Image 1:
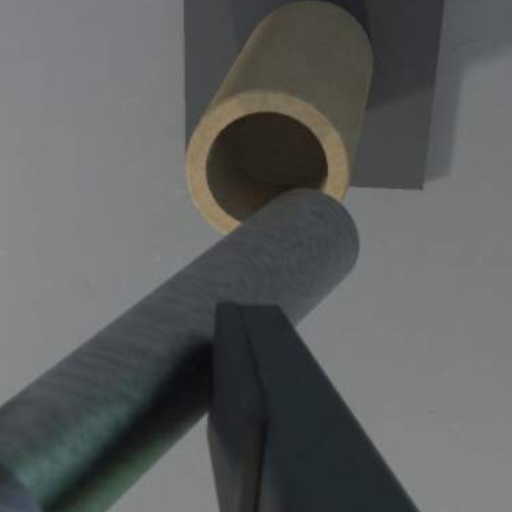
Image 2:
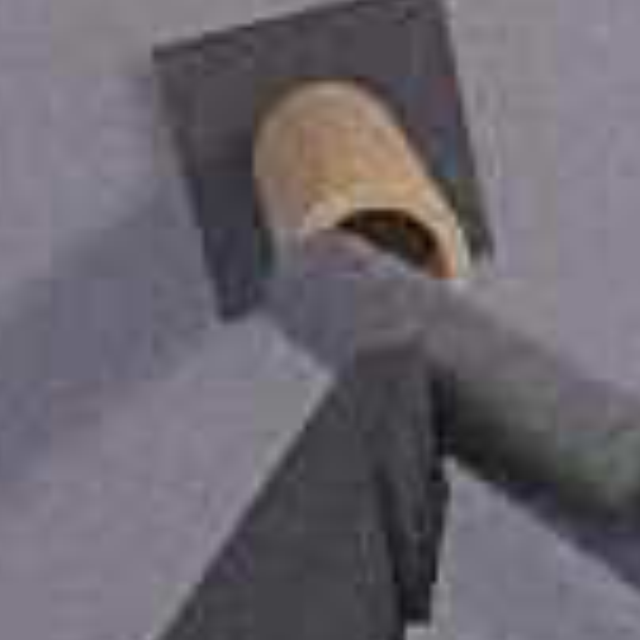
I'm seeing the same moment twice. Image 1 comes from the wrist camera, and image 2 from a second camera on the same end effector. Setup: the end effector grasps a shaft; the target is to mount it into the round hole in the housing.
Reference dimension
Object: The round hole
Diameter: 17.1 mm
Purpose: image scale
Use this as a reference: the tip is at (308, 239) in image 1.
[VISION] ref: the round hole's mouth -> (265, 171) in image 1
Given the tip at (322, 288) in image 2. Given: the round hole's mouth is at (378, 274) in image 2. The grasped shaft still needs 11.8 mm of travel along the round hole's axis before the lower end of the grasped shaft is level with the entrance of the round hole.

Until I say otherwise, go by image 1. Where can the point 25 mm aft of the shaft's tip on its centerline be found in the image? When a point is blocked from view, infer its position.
(219, 316)
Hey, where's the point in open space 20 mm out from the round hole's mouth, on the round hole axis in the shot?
(243, 228)
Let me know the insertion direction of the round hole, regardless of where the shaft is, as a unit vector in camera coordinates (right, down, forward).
[0.27, -0.53, 0.80]
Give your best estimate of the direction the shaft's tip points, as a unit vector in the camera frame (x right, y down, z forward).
[0.56, -0.46, 0.69]
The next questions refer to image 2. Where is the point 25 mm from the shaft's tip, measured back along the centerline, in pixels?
(424, 354)
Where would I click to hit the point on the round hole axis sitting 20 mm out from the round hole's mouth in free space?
(405, 336)
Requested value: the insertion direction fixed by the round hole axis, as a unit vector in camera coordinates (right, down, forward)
[-0.27, -0.31, 0.91]
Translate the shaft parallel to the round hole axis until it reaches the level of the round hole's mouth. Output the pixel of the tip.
(311, 254)
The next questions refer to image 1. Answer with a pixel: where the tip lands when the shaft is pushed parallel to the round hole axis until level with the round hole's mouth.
(317, 205)
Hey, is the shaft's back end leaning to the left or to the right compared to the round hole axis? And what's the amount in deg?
18 degrees left
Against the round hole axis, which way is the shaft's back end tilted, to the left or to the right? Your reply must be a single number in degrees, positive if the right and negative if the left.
-18
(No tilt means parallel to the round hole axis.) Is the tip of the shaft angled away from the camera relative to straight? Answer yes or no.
no
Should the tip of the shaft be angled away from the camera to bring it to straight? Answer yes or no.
yes
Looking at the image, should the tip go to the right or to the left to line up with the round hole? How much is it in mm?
8.3 mm left
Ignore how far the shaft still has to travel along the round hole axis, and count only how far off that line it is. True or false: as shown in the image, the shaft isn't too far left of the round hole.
True
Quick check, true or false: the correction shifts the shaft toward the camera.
True
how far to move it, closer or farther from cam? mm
closer, 2.7 mm
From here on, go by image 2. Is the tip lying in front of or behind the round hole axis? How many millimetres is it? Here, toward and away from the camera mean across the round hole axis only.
5.5 mm in front
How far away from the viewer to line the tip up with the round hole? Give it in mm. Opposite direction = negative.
+5.5
